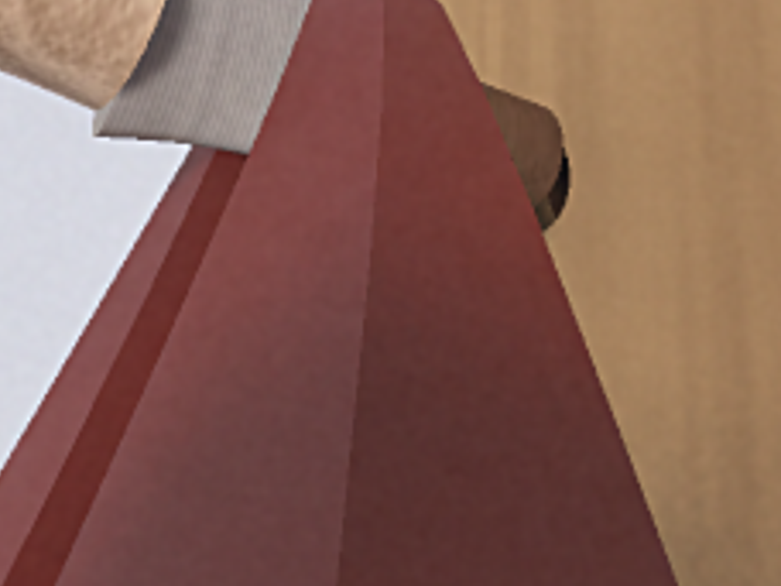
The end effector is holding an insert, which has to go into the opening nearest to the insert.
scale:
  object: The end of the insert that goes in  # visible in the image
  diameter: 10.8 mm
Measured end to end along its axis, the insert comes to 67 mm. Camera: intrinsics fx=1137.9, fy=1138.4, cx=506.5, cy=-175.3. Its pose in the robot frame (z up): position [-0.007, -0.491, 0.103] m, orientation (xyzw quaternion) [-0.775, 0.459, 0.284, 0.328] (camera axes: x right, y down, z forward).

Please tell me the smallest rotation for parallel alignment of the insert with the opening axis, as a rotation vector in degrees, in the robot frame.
[12, -6, 0]
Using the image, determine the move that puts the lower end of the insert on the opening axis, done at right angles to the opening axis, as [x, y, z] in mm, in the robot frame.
[-5.2, 5.0, 0.0]
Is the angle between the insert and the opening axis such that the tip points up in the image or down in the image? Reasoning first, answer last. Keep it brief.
Tip at (530, 160)
30 mm back along its center line: (266, 66)
If it were straight, that would be at (269, 136)
The difference has a component of 71.8 px up in the image
At about 12.02 px/mm, that's 71.8 / 12.02 = 6.0 mm
Its back end leans asin(6.0 / 30) = 12° that way, so its tip points down in the image
Answer: Down
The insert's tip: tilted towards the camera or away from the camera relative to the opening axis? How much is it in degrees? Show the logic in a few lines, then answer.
If it were straight, the insert would be seen about 47° from end-on
It's seen about 55° from end-on
Its back end leans 55 - 47 = 8° away from the camera, so its tip points towards the camera
Answer: 8° towards
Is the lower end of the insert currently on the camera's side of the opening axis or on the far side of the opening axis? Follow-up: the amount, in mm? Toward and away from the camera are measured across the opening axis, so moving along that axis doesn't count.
7.0 mm to the camera's side
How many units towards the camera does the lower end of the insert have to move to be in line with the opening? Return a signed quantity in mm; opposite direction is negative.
-7.0
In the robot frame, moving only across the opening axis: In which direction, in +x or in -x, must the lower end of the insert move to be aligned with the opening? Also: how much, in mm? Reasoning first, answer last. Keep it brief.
Move down in the image ≈ 1.8 mm, along [-0.85, -0.53, 0.00]
Move away from the camera ≈ 7.0 mm, along [-0.53, 0.85, 0.00]
x: 1.8 × -0.85 + 7.0 × -0.53 = -5.2 mm
Answer: 5.2 mm -x
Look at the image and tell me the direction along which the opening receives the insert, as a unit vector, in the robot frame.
[0.00, 0.00, -1.00]
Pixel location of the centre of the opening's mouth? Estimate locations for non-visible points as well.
(533, 178)
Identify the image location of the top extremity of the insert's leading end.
(542, 109)
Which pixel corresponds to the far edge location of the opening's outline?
(499, 175)
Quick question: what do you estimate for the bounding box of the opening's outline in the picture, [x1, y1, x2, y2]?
[499, 125, 570, 233]
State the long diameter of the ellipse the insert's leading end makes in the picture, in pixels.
106
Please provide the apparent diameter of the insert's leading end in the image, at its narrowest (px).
59
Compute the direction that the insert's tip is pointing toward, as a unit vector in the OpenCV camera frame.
[0.79, 0.41, 0.46]
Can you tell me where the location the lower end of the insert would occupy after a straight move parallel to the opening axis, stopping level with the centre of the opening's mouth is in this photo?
(580, 164)
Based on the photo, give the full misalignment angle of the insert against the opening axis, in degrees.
13
